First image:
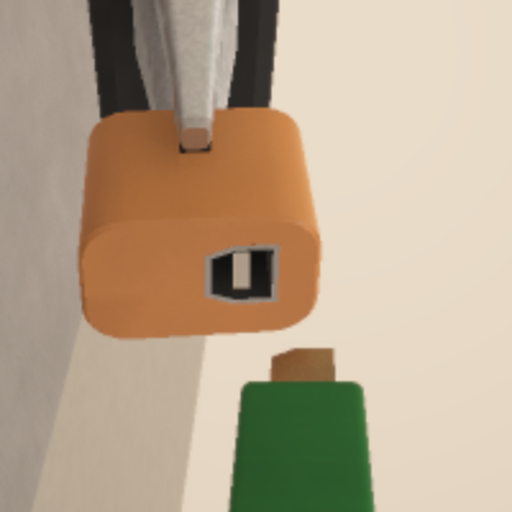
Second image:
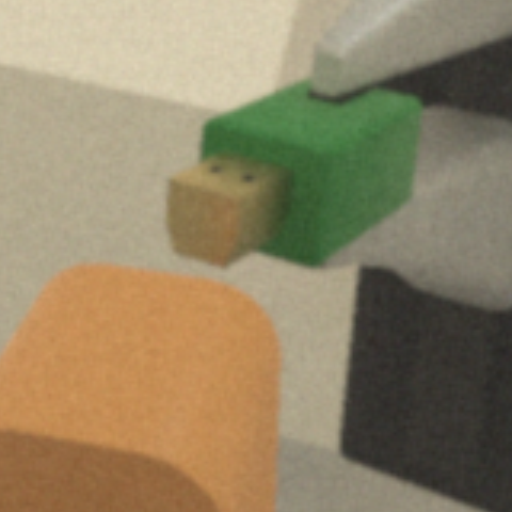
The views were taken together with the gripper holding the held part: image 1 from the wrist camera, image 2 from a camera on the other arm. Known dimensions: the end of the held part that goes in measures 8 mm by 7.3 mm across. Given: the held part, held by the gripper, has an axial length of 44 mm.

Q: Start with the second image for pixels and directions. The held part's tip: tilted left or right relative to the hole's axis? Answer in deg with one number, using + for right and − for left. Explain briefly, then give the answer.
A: Tip at [200, 225]
30 mm back along its center line: [329, 154]
If it were straight, that would be at [252, 109]
The difference has a component of 87.3 px right
At about 8.87 px/mm, that's 87.3 / 8.87 = 9.8 mm
Its rear end leans asin(9.8 / 30) = 19° that way, so its tip points left
So: -19
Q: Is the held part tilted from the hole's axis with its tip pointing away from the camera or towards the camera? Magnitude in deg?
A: towards, 1°
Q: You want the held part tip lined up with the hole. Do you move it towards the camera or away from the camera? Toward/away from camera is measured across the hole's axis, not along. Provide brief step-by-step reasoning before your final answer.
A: The second image: tip at [200, 225], hole at [166, 380]
The first image: tip at [302, 376], hole at [241, 275]
Let g be the gap along the axis, d the offset away from the second image's camera, and s the offset to the right in the second image
s ≈ -2.6 mm
In the second image it looks 14.1 mm out along the axis: 0.58 g - 0.82 d - 0.02 s = 14.1
In the first image it looks 12.5 mm out along the axis: 0.71 g + 0.18 d - 0.69 s = 12.5
Solving: g = 16.5 mm, d = -5.5 mm
So: away
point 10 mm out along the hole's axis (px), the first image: [247, 333]
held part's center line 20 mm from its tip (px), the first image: [301, 488]
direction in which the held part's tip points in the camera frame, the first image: [0.00, -0.26, 0.97]
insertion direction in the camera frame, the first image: [-0.12, -0.54, 0.83]
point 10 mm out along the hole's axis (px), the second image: [191, 319]
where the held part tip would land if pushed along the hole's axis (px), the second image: [160, 314]
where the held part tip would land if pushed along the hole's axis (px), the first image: [288, 276]
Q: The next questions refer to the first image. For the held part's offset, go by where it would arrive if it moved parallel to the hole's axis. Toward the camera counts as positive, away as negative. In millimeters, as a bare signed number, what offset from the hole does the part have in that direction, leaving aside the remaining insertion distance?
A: -1.3
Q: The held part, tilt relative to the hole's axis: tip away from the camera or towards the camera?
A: away
